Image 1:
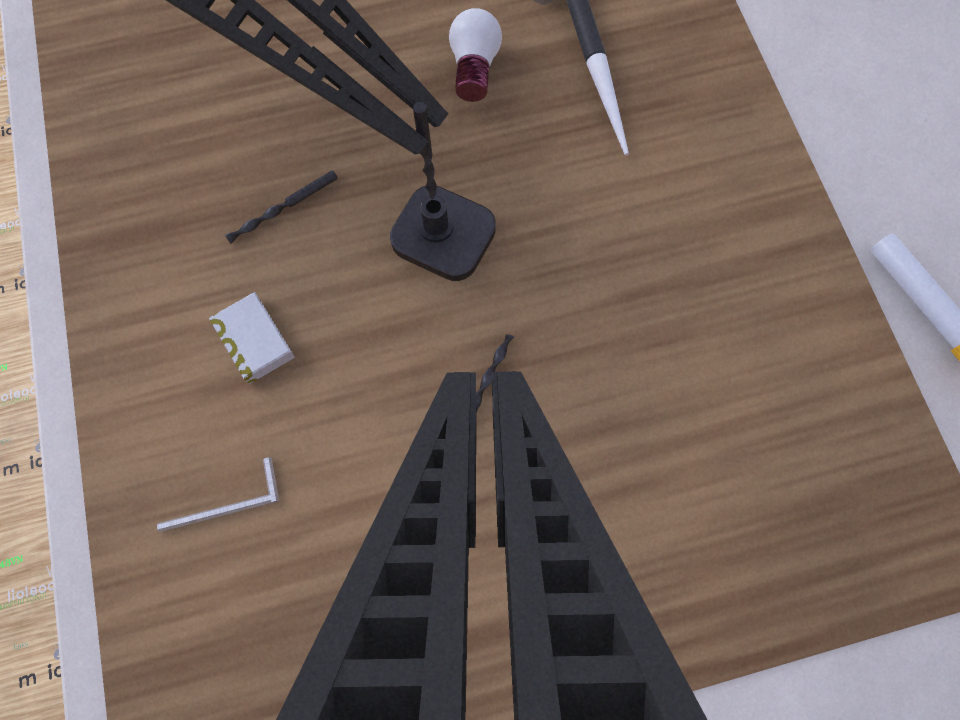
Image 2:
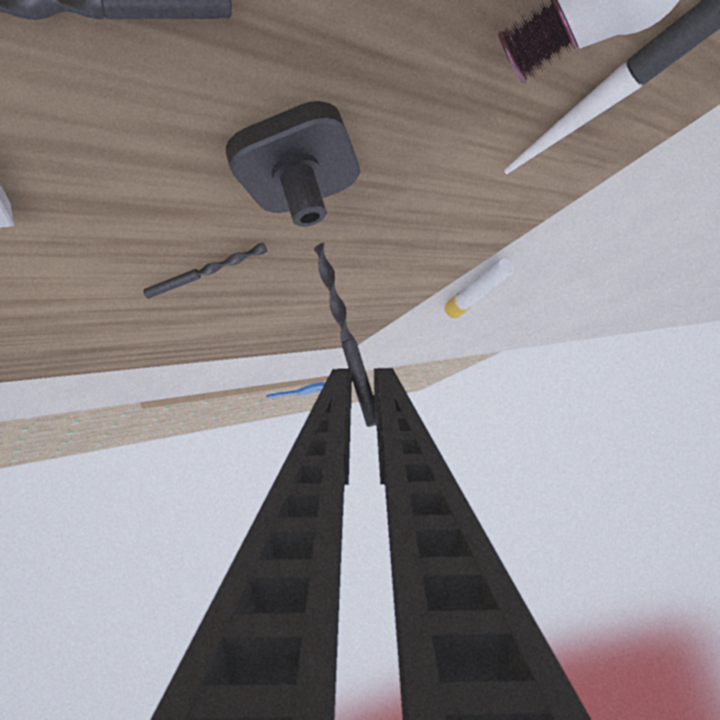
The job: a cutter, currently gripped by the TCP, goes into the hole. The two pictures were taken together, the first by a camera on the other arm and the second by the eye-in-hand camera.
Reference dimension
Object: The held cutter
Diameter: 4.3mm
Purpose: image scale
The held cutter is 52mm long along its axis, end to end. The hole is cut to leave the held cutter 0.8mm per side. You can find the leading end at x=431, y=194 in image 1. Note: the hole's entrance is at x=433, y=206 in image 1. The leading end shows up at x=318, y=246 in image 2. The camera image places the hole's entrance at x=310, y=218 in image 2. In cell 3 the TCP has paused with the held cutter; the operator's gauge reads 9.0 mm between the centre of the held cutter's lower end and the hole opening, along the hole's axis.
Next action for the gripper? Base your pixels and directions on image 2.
It's lined up and straight, so slide it straight in.
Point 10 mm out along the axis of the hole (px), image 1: x=431, y=192
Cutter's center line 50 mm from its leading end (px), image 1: x=420, y=111
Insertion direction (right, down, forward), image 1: [0.01, 0.33, 0.94]
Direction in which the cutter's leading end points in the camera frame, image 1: [0.02, 0.33, 0.94]
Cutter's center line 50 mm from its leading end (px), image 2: x=371, y=416
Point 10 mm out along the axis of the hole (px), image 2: x=319, y=249
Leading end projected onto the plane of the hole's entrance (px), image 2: x=310, y=218
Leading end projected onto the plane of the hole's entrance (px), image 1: x=433, y=206
